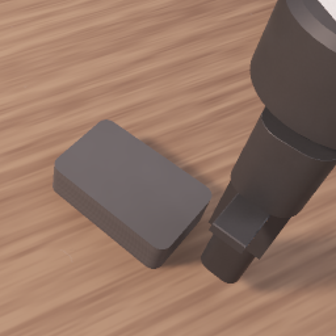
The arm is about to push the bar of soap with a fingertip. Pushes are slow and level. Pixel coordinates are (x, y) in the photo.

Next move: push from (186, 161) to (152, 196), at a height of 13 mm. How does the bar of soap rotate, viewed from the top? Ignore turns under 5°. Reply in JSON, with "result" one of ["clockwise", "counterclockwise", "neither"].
{"result": "clockwise"}
